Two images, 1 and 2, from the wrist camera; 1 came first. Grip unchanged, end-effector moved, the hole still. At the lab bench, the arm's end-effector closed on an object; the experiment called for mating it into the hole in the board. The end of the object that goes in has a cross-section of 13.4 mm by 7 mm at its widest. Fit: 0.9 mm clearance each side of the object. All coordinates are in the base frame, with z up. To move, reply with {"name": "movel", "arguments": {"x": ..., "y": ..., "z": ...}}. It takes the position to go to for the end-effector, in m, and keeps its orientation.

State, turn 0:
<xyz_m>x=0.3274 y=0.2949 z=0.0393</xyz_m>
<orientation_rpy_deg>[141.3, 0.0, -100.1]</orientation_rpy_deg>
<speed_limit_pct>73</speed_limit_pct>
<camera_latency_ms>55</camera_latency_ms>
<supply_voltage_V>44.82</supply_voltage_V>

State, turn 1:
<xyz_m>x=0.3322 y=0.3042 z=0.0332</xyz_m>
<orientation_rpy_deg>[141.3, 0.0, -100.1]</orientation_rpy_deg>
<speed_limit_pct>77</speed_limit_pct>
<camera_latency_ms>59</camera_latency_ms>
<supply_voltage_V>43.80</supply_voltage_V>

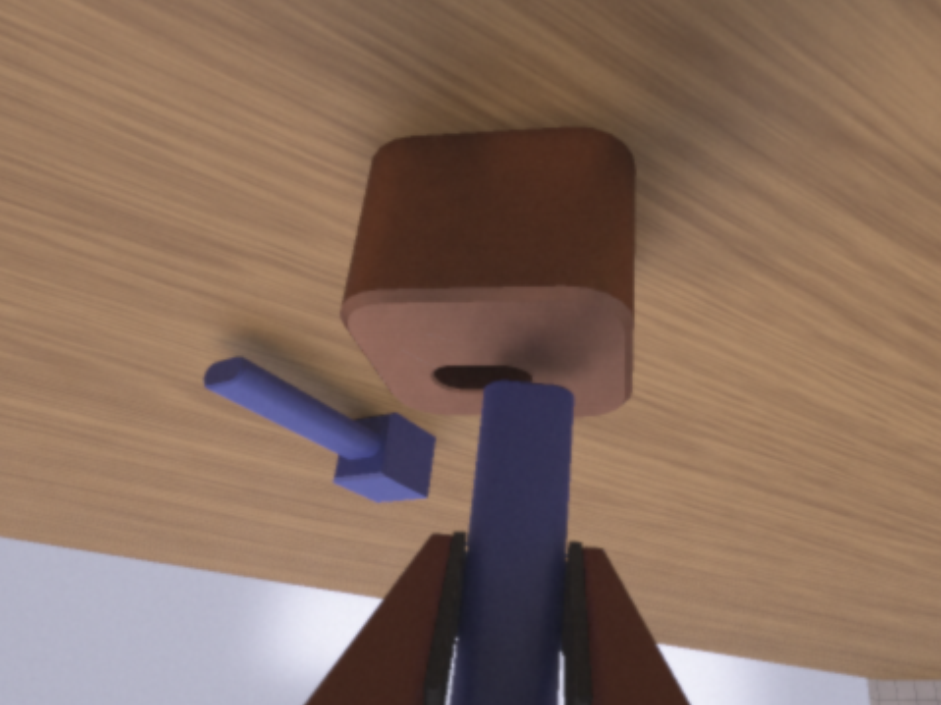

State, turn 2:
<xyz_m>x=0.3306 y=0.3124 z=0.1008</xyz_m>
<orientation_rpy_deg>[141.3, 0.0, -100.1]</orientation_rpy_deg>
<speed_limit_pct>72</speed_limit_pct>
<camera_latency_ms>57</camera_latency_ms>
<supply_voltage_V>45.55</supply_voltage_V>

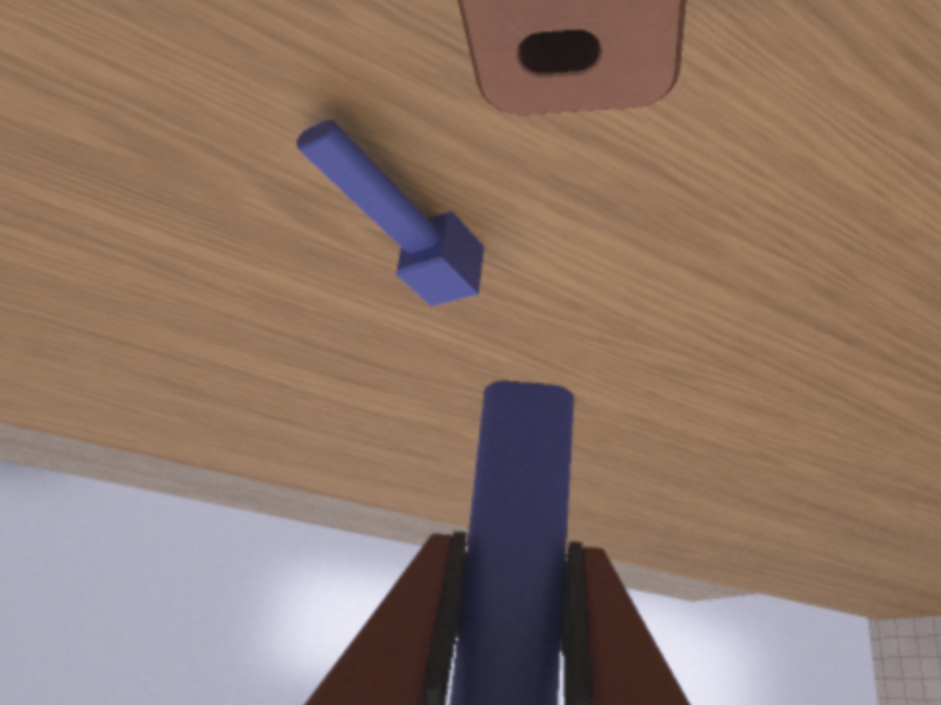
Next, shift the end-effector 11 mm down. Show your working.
Now at x=0.3306 y=0.3124 z=0.1008
Move by x=0.0000 y=0.0000 z=-0.0110
x: 0.3306 + 0.0000 = 0.3306
y: 0.3124 + 0.0000 = 0.3124
z: 0.1008 - 0.0110 = 0.0898
Final answer: {"name": "movel", "arguments": {"x": 0.3306, "y": 0.3124, "z": 0.0898}}
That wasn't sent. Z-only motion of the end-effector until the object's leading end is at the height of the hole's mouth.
{"name": "movel", "arguments": {"x": 0.3306, "y": 0.3124, "z": 0.0305}}
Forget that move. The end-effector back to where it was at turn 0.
{"name": "movel", "arguments": {"x": 0.3274, "y": 0.2949, "z": 0.0393}}
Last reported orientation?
[141.3, 0.0, -100.1]
